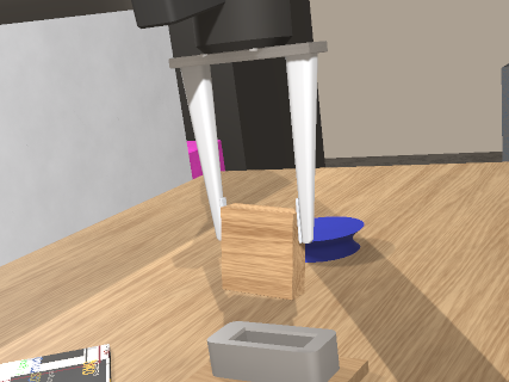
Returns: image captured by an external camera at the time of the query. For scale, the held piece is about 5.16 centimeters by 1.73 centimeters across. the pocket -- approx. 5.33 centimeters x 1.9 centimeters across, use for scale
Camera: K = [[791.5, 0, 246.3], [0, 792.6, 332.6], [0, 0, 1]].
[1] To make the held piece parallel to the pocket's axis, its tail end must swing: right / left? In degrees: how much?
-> 7 degrees left

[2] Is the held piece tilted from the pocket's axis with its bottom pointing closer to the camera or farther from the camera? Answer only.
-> Closer

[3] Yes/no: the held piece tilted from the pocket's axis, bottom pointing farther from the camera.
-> No

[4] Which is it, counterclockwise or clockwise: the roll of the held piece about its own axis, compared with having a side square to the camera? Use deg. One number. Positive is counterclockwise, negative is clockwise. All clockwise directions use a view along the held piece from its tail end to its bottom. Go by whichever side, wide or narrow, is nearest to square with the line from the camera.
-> -30

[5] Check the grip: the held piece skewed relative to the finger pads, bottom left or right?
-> Left
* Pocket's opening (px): (272, 336)
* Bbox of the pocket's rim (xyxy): [231, 328, 314, 346]
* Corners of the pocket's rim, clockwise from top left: (231, 339), (245, 328), (314, 334), (301, 346)
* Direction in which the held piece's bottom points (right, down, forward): [0.01, 0.95, 0.33]
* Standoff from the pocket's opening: 0.0328 m
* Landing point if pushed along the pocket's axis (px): (269, 337)
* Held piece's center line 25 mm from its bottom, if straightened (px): (258, 254)
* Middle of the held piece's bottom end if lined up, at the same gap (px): (266, 290)
